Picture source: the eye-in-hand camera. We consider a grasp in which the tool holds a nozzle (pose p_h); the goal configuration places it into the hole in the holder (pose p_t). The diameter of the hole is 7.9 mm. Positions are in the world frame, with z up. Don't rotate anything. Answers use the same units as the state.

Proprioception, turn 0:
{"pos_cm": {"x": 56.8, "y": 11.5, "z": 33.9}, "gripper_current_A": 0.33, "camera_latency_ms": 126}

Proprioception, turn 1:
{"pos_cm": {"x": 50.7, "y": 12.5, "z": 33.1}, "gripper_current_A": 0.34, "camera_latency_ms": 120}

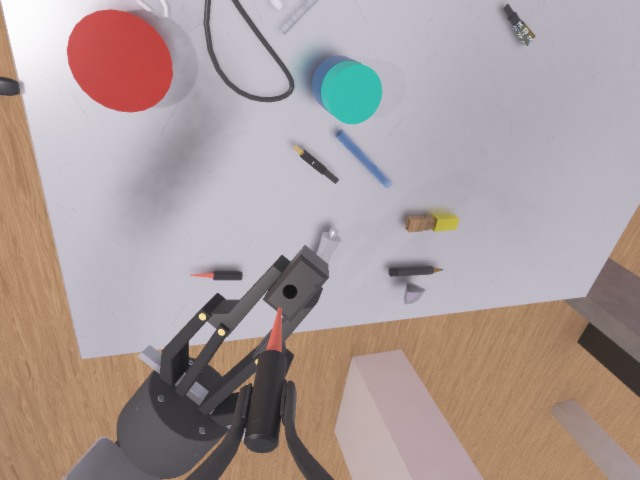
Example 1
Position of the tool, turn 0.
{"x": 56.8, "y": 11.5, "z": 33.9}
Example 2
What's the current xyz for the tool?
{"x": 50.7, "y": 12.5, "z": 33.1}
